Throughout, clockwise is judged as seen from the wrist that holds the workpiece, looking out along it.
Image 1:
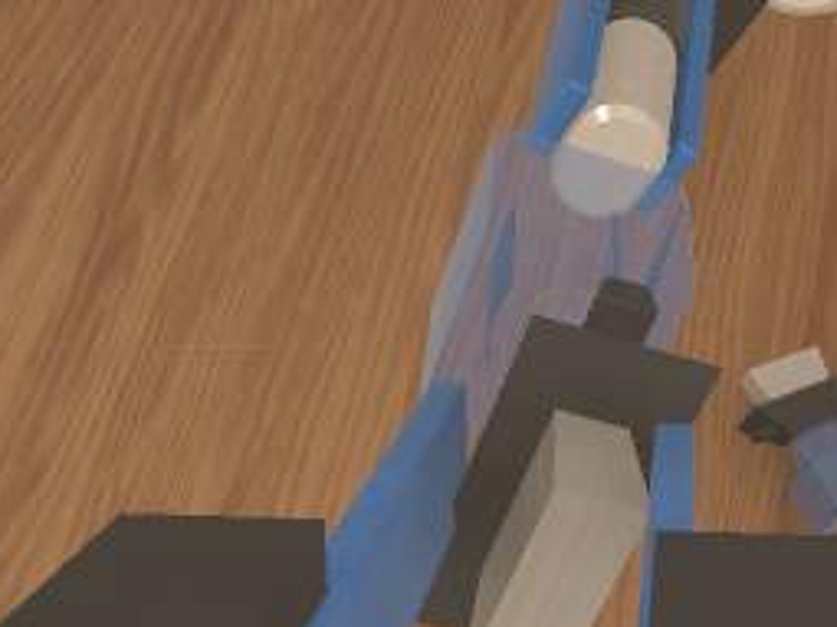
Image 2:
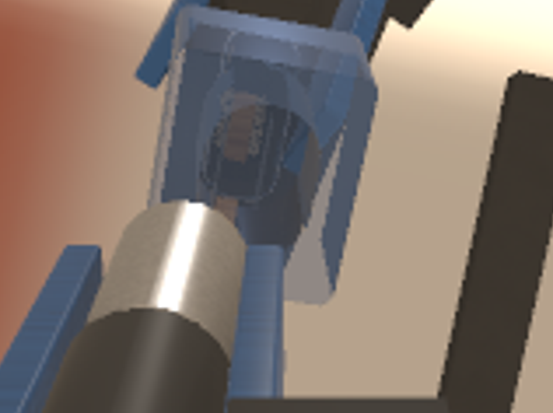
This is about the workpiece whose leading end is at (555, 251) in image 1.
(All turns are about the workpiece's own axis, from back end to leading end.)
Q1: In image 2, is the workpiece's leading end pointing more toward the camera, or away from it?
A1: Toward
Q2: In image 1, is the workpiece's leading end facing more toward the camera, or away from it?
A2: Away
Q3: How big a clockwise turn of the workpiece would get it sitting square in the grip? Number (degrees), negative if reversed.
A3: -21
